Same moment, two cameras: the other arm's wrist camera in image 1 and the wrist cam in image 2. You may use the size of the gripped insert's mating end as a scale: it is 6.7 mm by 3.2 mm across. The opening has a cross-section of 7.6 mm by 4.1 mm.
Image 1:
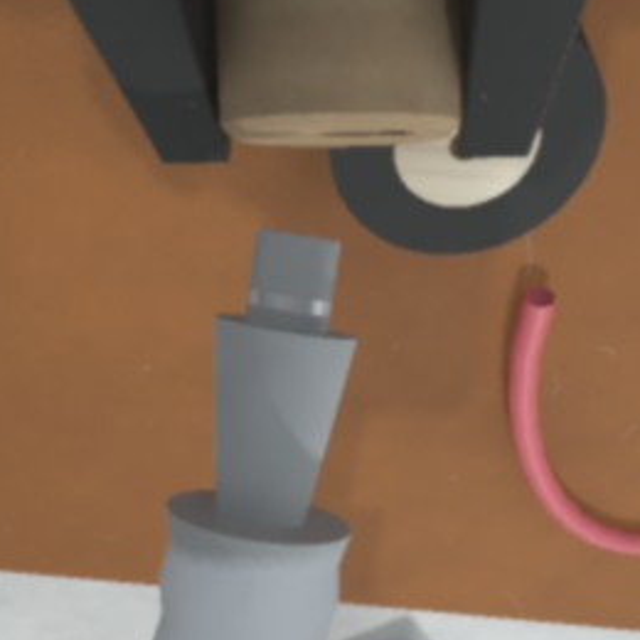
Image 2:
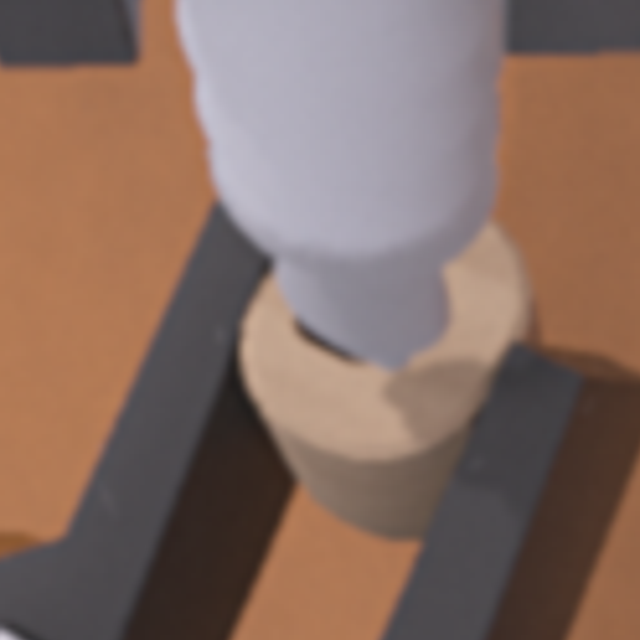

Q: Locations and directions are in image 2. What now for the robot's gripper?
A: Tilt the gripped insert's back end 6° left and 8° to the far side, pivoting on its tip. Twist it 2° clockwise, as seen from its back end. Shift the gripped insert 1.4 mm left and 5.6 mm to the far side. Then push it straight in.
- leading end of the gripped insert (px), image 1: (298, 233)
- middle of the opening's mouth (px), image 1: (366, 133)
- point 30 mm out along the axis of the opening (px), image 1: (368, 501)
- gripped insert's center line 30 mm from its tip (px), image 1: (249, 583)
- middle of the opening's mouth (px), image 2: (341, 328)
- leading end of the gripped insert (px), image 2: (367, 337)
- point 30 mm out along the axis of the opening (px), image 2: (236, 72)
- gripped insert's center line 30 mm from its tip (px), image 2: (347, 100)
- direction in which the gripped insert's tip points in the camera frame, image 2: [0.07, 0.16, 0.98]
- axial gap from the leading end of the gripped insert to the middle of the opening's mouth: 7.4 mm
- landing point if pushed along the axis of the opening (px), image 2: (387, 388)
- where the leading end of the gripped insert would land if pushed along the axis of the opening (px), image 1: (296, 132)
